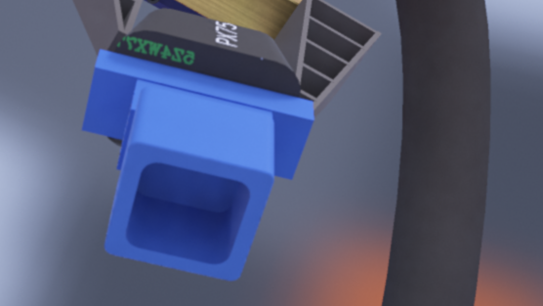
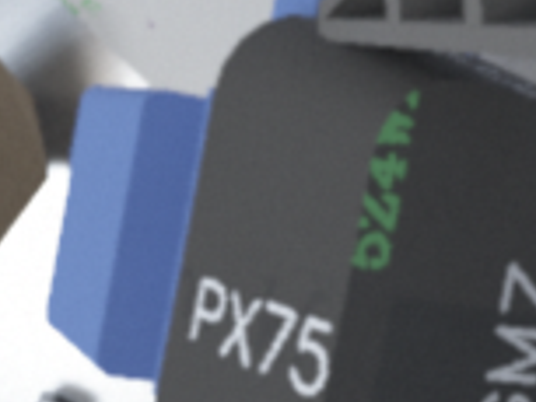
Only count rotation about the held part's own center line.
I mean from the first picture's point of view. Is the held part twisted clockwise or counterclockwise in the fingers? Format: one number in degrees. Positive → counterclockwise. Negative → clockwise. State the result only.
+16
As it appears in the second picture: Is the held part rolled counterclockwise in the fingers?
No
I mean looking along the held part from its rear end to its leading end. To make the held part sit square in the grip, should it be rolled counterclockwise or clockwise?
Counterclockwise
